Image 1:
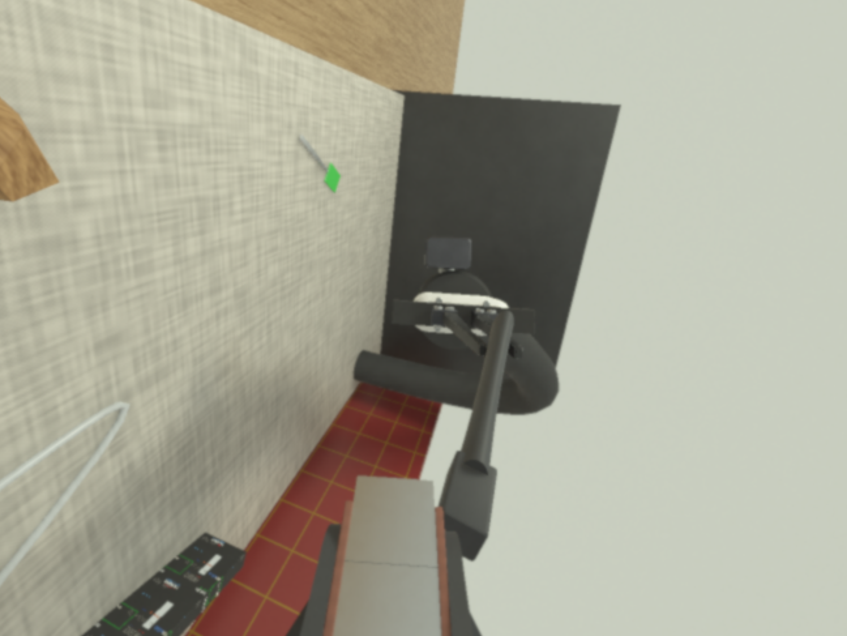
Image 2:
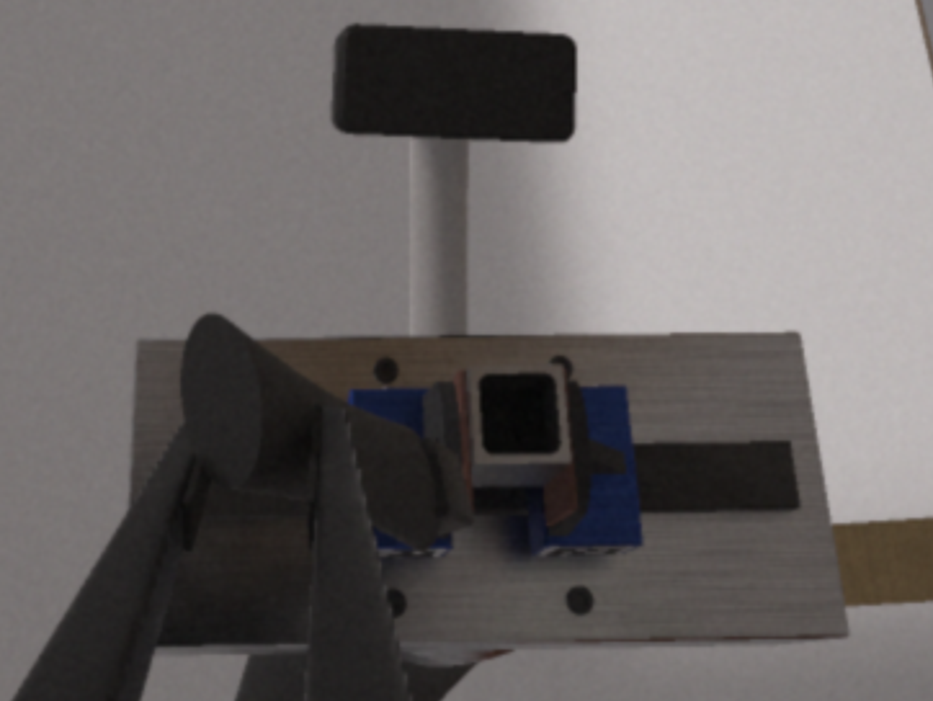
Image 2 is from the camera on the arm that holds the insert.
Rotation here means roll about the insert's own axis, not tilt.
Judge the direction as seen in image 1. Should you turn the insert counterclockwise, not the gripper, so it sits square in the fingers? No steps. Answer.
Yes
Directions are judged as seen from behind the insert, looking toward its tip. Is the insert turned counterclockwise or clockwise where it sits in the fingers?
Counterclockwise
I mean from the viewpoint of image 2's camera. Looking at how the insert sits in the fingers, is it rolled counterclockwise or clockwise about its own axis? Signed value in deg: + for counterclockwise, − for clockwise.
11.1
